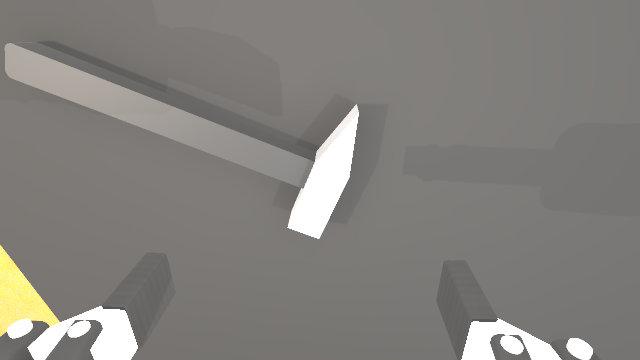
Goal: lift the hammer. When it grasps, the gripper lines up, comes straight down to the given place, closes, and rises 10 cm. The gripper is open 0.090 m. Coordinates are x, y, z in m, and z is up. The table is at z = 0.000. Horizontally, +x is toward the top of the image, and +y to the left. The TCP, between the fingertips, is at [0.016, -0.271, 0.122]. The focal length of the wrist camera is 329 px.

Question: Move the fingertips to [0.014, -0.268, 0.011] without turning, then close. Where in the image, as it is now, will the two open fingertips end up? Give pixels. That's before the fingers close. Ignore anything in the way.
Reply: [246, 159] and [385, 161]

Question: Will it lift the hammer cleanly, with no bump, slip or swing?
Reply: No.

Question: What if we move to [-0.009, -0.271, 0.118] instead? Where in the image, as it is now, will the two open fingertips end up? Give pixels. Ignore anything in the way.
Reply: [189, 319] and [425, 327]
